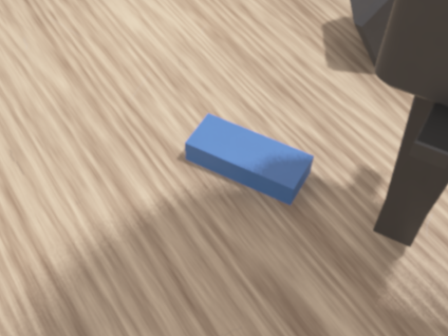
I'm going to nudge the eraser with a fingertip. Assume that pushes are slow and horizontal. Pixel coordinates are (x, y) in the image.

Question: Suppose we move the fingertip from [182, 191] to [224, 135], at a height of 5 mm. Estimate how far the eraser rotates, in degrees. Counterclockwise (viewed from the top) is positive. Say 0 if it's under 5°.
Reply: -41
